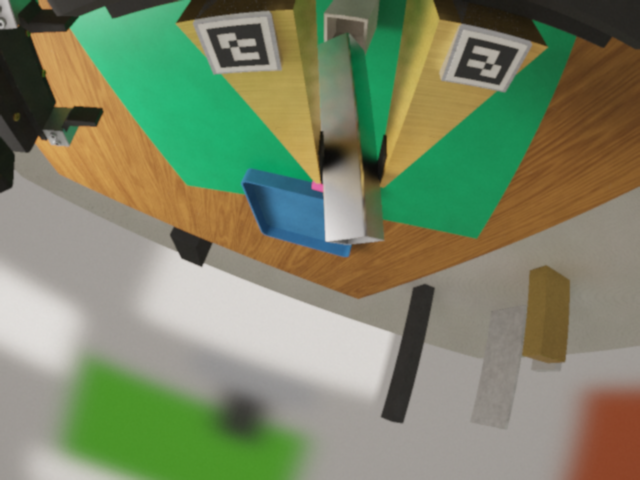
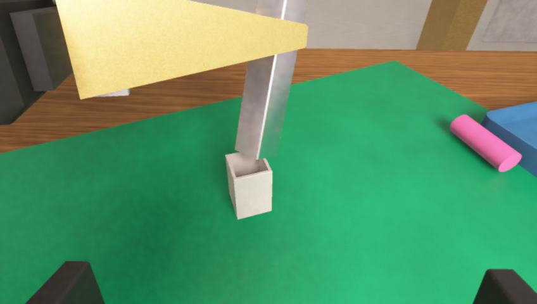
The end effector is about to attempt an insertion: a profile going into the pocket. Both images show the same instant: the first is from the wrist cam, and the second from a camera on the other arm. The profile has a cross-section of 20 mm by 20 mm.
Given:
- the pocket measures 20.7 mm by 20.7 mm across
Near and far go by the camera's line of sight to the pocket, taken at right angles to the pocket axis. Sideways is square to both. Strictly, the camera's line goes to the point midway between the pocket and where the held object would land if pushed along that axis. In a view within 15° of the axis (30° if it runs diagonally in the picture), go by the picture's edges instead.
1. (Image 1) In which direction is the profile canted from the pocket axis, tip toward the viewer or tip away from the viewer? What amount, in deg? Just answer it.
9° toward
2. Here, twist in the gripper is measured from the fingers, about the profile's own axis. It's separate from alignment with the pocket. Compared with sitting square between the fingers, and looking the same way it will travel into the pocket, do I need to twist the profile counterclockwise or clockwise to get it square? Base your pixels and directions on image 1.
clockwise
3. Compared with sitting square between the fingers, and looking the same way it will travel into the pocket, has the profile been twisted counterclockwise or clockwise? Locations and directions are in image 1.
counterclockwise
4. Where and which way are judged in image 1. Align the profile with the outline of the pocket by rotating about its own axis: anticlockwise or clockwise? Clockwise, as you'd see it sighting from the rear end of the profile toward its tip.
clockwise
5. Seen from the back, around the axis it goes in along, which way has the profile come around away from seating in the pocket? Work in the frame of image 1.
Counterclockwise
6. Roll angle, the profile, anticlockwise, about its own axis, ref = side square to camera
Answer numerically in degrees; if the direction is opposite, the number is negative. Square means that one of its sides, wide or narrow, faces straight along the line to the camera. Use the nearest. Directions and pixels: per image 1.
27
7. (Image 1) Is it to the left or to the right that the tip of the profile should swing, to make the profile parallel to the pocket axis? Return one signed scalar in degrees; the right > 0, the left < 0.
23
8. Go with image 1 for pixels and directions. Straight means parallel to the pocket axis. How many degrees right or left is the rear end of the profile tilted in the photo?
23° right.
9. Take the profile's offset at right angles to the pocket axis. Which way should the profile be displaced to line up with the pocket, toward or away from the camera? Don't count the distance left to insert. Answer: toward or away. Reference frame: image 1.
toward
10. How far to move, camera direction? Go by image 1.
5.0 mm toward the camera.
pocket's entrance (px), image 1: (345, 34)
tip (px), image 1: (341, 48)
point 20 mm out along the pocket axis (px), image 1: (335, 51)
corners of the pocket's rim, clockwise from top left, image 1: (326, 16), (364, 21), (362, 52), (327, 46)
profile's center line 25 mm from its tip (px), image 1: (344, 83)
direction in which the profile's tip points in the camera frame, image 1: [-0.04, -0.99, 0.13]
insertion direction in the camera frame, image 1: [0.29, -0.88, 0.38]
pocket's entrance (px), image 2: (248, 162)
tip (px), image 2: (255, 152)
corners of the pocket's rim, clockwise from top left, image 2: (228, 155), (258, 149), (268, 170), (236, 177)
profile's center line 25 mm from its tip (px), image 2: (262, 113)
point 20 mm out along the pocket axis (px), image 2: (246, 138)
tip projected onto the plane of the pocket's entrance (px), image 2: (256, 161)
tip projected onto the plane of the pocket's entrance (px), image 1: (344, 42)
